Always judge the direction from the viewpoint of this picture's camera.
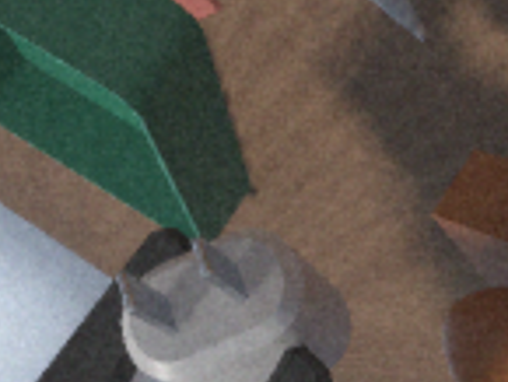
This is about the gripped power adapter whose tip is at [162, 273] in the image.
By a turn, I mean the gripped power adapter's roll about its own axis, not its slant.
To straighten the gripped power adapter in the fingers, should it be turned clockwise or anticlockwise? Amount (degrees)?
anticlockwise, 26°
